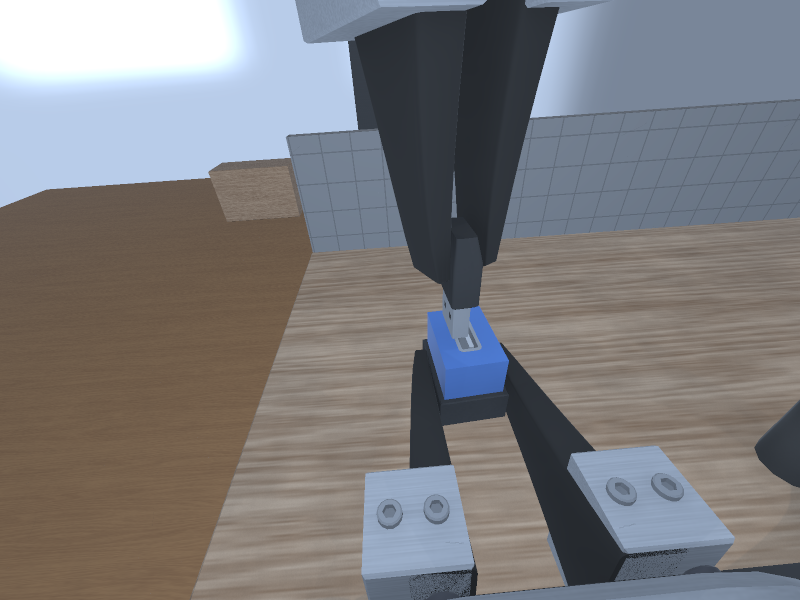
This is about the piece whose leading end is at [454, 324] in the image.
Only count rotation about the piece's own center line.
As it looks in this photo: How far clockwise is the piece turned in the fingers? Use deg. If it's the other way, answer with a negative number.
22
